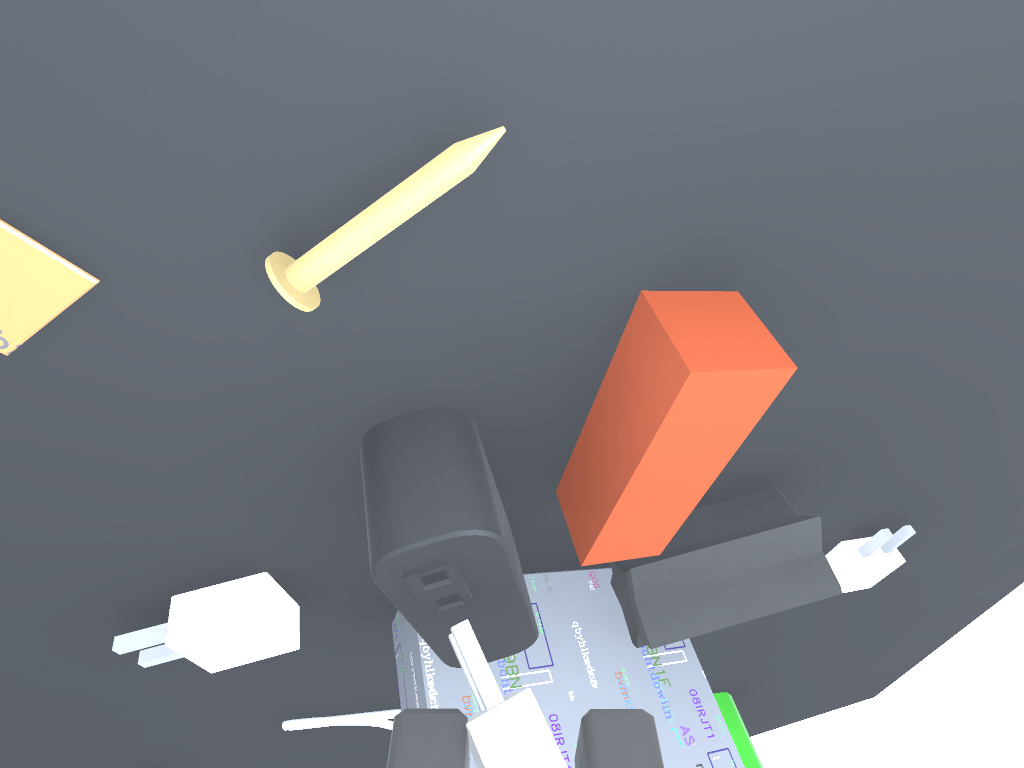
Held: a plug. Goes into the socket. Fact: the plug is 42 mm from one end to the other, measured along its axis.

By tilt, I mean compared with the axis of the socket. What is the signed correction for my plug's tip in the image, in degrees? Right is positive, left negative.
14°
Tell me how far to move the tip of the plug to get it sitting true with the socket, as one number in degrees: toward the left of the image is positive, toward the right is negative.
-14°
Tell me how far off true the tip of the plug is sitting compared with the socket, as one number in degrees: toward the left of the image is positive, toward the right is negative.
14°
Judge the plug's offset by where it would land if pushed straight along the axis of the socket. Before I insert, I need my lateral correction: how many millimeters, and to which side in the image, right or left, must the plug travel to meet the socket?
2.0 mm, left
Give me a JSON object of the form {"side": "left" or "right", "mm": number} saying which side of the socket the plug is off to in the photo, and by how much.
{"side": "right", "mm": 2.0}
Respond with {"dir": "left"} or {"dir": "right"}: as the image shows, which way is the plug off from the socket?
{"dir": "right"}
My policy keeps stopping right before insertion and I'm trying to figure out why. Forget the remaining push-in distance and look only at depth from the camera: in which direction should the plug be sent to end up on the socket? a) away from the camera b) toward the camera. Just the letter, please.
b
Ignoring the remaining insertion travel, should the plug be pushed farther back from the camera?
No.
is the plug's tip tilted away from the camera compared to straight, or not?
no
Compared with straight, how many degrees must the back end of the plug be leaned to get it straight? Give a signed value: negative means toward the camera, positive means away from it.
-15°
